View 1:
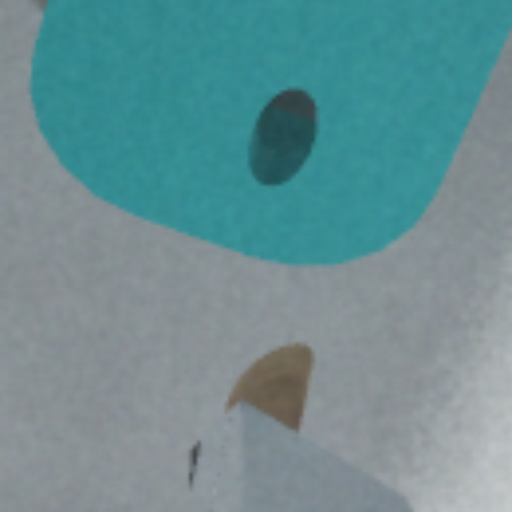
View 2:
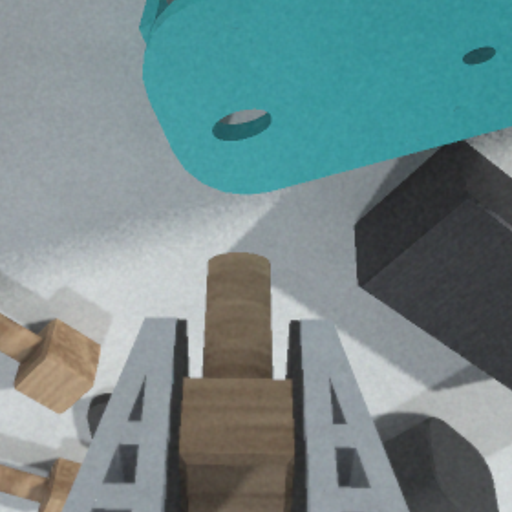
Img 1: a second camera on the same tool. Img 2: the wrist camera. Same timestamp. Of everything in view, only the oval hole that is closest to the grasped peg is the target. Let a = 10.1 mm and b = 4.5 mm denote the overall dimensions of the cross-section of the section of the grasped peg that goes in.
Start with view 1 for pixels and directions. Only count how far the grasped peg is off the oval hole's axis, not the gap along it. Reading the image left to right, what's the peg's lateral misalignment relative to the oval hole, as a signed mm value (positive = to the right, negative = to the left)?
+4 mm

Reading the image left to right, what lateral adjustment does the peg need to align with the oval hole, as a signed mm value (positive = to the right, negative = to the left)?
-4 mm

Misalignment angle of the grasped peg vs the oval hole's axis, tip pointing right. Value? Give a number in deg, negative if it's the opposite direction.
0

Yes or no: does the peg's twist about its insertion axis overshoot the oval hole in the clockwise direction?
Yes

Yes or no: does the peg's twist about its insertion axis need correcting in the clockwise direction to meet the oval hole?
No

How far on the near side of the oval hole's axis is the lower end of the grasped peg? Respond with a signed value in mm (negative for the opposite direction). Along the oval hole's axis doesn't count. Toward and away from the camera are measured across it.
-1

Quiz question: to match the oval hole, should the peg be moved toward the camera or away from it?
Toward it
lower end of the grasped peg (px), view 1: (270, 383)
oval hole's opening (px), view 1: (282, 138)
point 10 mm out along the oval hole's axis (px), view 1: (267, 195)
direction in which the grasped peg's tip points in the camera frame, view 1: [0.12, -0.55, 0.83]
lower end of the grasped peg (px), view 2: (238, 263)
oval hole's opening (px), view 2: (241, 125)
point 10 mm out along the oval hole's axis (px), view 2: (239, 154)
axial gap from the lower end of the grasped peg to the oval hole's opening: 36 mm
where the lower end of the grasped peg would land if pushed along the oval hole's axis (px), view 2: (248, 144)
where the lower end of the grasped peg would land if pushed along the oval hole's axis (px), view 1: (324, 155)
